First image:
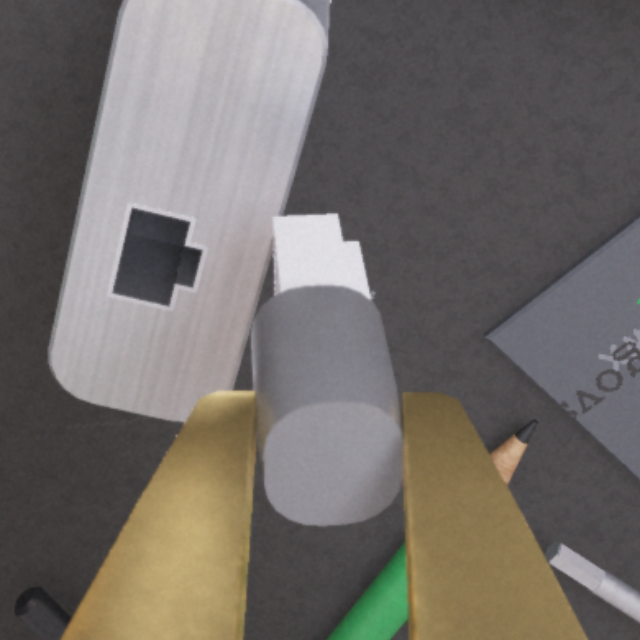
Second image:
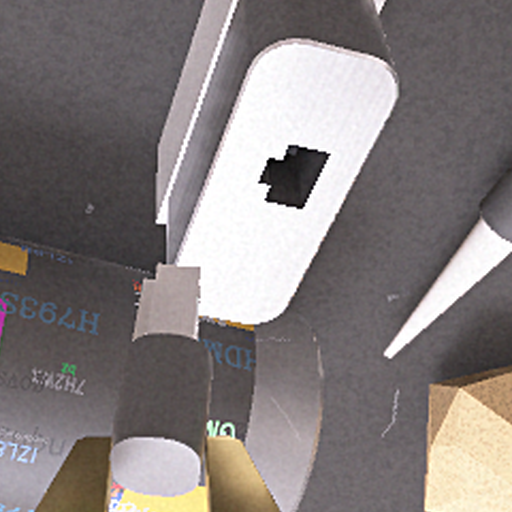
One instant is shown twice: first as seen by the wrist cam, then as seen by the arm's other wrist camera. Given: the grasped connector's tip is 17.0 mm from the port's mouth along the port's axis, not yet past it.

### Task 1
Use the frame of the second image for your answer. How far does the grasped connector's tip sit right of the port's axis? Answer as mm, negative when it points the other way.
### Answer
-20
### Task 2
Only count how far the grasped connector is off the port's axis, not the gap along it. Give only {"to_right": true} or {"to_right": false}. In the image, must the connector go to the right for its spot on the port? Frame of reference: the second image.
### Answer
{"to_right": true}
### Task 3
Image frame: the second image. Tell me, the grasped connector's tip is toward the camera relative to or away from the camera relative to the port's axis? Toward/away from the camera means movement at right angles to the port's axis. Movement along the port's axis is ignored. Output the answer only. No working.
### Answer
away
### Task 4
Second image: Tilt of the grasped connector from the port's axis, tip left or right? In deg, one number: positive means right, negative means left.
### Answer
5
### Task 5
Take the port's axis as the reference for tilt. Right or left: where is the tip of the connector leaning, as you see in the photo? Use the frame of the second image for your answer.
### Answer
right
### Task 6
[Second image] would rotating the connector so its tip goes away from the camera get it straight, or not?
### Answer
no
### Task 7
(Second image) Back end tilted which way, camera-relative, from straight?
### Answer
Toward the camera.
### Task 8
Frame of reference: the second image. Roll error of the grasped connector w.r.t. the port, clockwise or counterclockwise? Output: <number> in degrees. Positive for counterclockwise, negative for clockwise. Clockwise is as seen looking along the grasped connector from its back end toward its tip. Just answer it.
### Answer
15
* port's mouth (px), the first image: (150, 257)
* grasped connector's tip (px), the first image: (305, 262)
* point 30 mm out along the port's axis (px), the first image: (113, 406)
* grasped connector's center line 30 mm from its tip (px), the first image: (330, 442)
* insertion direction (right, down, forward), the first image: [0.00, -0.47, 0.89]
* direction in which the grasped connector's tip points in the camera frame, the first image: [-0.09, -0.48, 0.87]
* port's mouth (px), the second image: (296, 177)
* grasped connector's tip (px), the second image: (179, 291)
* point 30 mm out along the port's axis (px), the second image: (316, 313)
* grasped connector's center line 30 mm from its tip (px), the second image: (157, 448)
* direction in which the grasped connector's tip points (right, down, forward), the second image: [0.10, -0.72, 0.69]
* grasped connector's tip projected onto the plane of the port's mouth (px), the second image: (178, 219)
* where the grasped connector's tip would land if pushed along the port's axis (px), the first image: (309, 190)
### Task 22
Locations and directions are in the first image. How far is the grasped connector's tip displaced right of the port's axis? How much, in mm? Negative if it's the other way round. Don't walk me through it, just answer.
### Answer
17
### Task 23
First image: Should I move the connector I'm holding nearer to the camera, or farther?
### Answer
I should move it farther.
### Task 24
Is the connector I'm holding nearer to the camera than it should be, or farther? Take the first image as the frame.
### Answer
It's nearer than it should be.
